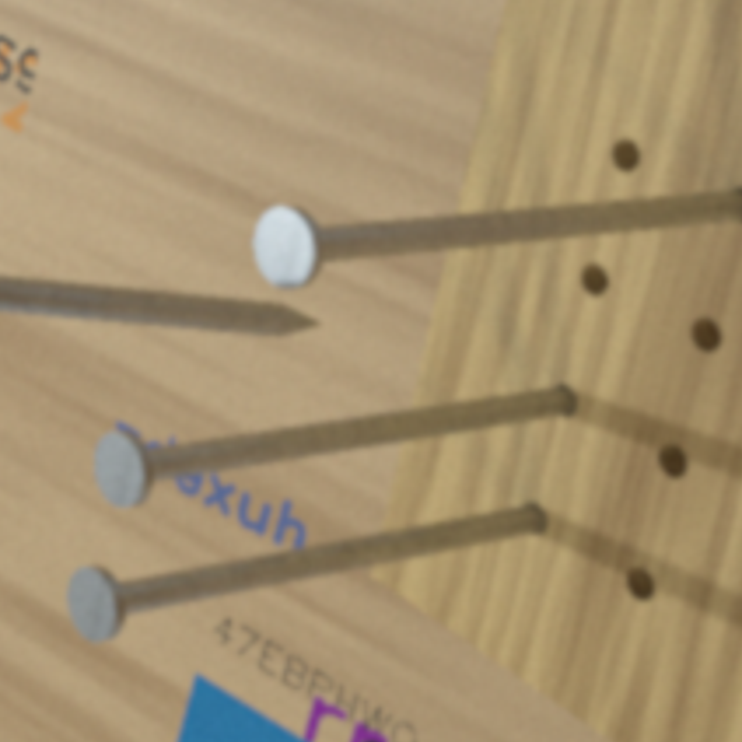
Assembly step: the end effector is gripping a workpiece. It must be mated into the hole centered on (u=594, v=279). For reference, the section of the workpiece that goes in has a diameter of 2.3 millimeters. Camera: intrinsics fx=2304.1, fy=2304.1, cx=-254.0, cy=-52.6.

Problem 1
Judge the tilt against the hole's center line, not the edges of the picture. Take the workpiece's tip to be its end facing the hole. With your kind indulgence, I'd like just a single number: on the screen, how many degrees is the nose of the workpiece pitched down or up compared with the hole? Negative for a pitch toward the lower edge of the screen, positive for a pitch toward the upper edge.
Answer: -9°
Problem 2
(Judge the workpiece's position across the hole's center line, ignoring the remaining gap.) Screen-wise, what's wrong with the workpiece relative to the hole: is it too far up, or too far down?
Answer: It's too far down on the screen.
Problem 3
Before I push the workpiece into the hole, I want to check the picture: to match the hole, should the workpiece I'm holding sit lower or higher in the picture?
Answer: higher
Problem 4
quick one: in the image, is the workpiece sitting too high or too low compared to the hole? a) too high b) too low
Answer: b
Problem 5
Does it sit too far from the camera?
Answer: No.
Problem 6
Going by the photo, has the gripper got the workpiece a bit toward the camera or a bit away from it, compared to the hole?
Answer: A bit toward the camera, 3.9 mm.
